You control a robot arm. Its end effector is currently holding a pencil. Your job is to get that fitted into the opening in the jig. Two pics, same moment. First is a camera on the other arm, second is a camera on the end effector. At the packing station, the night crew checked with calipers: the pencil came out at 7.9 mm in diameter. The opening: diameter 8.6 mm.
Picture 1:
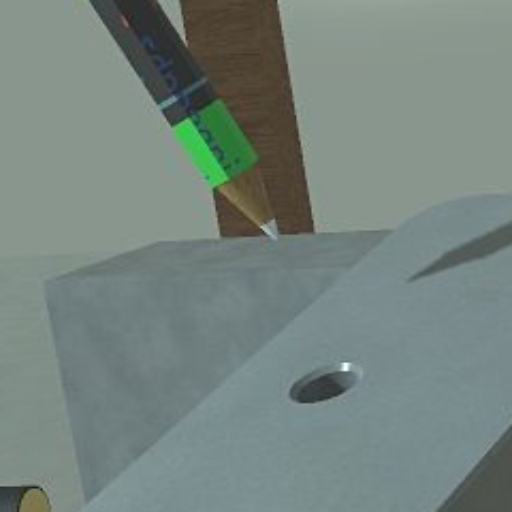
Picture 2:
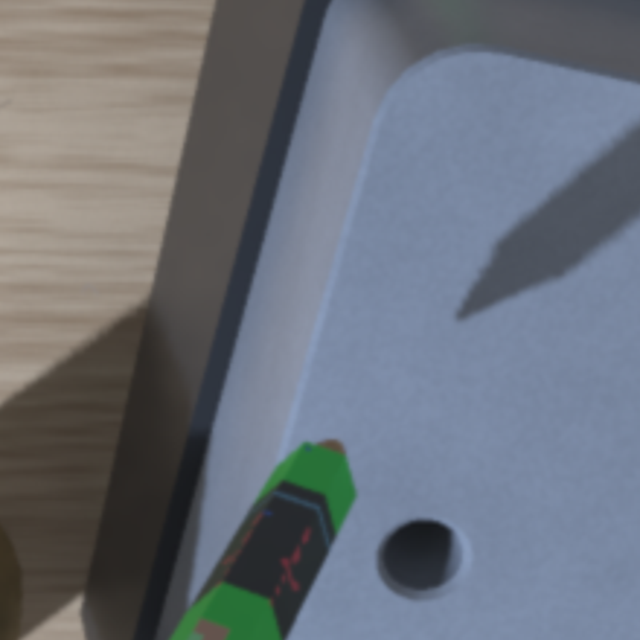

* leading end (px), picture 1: (277, 238)
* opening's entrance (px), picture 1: (326, 382)
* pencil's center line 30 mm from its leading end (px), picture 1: (157, 53)
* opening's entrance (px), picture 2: (424, 558)
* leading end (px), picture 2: (338, 441)
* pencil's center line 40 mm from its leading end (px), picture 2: (243, 613)
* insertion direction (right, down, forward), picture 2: [0.03, -0.32, 0.95]
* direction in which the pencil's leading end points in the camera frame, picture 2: [0.33, -0.22, 0.92]
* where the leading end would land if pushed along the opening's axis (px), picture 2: (323, 386)
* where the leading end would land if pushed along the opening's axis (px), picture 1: (306, 317)
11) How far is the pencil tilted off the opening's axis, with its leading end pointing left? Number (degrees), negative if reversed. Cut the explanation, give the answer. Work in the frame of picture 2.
-15
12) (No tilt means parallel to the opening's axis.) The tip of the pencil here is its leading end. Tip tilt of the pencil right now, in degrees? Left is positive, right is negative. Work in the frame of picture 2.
-15°
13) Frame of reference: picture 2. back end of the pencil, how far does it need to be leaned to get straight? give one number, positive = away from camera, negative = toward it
+10°
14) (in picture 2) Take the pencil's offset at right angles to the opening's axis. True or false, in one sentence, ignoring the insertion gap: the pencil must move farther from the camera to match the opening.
True, it must move farther from the camera.
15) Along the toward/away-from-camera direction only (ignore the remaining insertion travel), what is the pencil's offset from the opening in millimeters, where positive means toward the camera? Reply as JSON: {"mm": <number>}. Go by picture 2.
{"mm": 22.6}
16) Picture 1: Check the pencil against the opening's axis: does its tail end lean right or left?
left
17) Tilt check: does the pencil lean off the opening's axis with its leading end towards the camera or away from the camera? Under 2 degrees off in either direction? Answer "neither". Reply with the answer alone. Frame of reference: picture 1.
towards
